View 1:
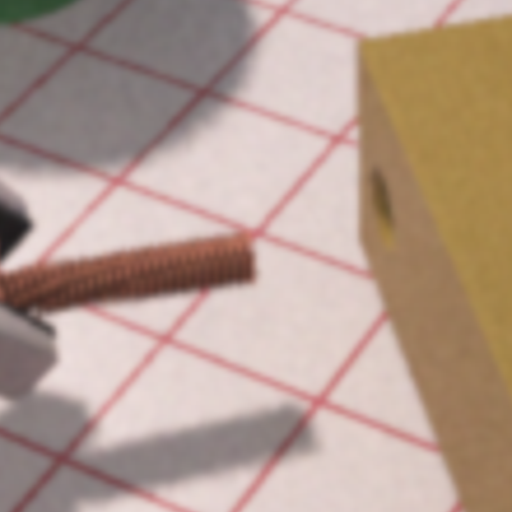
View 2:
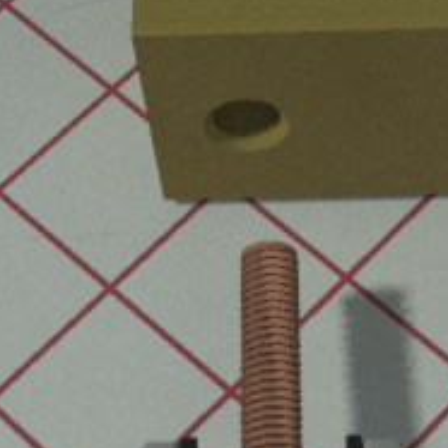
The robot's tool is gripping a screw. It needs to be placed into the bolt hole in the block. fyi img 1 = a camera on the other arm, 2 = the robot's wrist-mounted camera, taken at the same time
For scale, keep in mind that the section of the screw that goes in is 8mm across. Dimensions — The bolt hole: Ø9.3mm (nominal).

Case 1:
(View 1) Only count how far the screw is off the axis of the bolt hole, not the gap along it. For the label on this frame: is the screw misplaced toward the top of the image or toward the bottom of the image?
Bottom

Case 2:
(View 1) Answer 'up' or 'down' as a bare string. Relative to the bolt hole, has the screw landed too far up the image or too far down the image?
down

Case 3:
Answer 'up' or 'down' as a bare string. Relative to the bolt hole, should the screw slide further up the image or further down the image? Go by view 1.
up

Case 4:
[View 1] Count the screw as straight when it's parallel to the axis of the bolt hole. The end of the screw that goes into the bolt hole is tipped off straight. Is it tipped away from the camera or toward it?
away

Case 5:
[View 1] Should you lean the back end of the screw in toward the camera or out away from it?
away

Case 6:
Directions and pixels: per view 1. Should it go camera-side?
No.

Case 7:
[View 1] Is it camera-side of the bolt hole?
Yes.

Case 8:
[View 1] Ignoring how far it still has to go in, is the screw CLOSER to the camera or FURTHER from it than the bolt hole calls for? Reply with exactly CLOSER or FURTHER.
CLOSER

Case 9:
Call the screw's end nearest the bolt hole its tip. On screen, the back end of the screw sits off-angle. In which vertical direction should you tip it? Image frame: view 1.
Down

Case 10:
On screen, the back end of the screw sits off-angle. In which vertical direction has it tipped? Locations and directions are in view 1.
Up
